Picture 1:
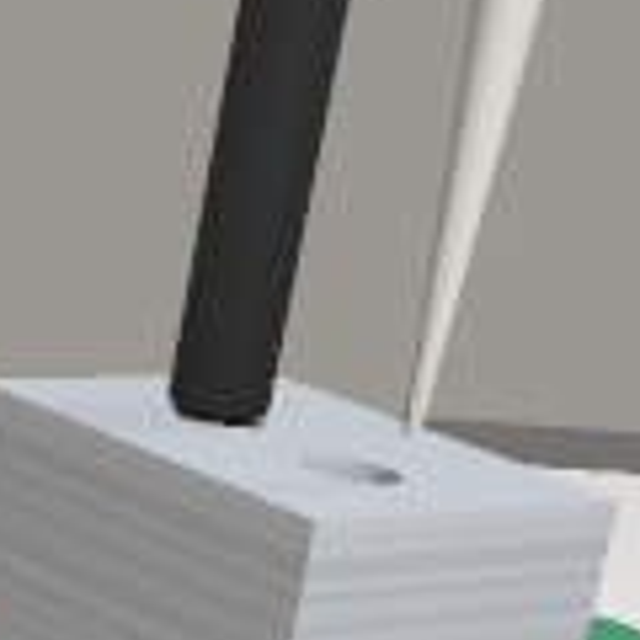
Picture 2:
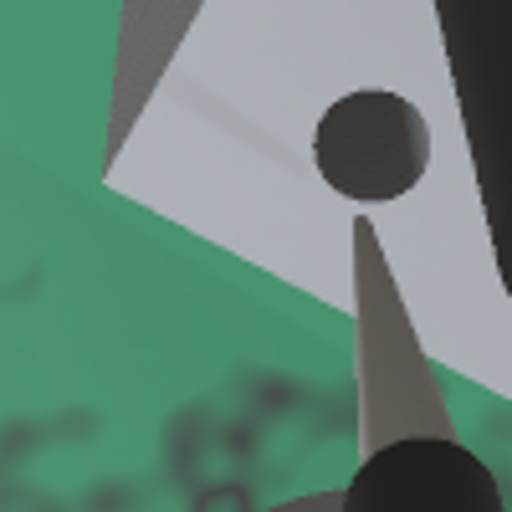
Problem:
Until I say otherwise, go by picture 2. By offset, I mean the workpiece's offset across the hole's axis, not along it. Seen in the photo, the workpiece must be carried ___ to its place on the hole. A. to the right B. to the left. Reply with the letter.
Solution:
A
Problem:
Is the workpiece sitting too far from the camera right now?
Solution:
Yes
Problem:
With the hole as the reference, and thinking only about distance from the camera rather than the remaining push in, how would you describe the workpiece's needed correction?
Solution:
Closer to the camera
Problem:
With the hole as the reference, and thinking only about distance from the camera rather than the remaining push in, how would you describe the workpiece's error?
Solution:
Further from the camera than the target
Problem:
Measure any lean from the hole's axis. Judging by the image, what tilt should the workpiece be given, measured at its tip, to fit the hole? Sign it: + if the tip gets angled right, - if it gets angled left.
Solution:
1.6°
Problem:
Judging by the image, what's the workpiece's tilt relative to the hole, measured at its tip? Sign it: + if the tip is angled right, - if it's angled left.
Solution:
-1.6°
